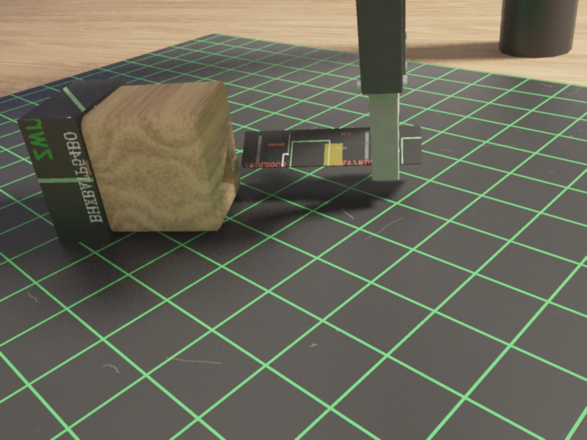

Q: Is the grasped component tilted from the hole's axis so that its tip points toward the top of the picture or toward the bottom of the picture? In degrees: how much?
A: 0°

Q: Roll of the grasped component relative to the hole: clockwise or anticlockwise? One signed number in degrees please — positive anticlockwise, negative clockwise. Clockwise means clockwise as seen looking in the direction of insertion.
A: +3

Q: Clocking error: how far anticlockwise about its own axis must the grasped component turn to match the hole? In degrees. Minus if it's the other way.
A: -3

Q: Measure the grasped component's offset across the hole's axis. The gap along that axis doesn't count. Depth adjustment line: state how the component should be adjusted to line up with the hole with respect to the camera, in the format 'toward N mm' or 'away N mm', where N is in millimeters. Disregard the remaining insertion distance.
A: toward 16.7 mm

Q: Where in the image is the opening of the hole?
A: (228, 170)

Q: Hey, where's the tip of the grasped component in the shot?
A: (245, 155)

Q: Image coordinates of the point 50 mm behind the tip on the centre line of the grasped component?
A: (347, 153)

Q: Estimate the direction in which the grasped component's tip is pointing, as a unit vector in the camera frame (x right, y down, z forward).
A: [-0.98, 0.01, 0.18]

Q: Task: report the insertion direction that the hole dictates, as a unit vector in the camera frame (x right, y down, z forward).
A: [-0.98, 0.01, 0.17]

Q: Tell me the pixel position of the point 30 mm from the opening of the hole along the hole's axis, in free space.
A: (291, 168)

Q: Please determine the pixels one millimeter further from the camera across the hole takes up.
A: 0.6

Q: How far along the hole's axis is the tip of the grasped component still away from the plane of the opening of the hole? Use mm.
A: 4.3 mm

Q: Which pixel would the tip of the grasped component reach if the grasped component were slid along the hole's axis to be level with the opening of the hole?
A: (237, 156)
